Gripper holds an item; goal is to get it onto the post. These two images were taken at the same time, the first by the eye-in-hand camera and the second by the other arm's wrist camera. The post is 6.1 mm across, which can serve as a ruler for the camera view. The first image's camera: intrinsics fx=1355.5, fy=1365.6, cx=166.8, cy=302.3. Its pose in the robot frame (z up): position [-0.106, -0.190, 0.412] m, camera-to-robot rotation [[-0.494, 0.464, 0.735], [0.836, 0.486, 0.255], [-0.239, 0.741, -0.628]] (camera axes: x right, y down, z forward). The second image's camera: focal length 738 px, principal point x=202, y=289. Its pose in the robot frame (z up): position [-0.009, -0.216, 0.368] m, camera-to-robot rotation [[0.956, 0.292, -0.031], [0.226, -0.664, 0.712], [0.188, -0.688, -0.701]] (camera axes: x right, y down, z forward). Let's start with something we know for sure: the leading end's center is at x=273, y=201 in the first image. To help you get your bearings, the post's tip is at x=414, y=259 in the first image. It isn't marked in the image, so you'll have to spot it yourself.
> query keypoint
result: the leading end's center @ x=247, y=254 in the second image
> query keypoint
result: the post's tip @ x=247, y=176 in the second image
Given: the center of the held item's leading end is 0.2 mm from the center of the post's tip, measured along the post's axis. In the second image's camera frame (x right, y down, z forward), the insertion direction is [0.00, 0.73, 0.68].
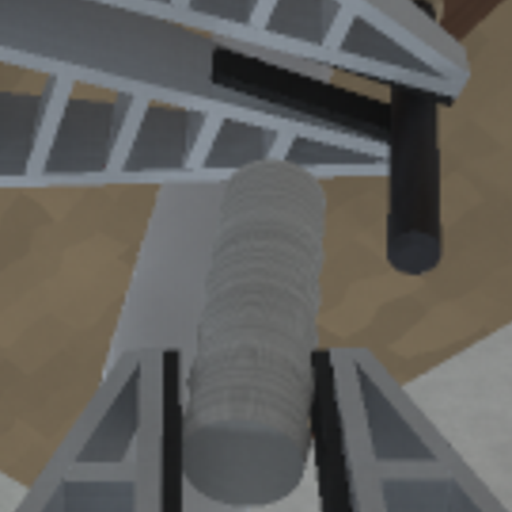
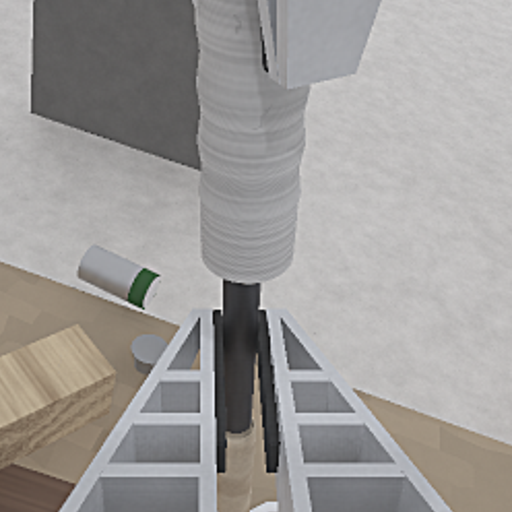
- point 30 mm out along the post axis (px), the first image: x=414, y=454
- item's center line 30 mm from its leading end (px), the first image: x=251, y=387
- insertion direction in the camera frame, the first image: [0.14, -0.64, 0.76]
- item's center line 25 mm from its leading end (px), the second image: x=254, y=63
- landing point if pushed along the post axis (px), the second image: x=247, y=255
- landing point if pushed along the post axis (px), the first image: x=273, y=200

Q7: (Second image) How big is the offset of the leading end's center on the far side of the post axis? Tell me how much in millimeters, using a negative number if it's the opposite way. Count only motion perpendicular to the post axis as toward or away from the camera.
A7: -17.3

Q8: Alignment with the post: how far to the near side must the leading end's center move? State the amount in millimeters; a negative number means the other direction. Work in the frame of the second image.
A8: -17.3

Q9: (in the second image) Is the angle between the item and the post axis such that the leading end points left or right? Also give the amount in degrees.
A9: right, 1°
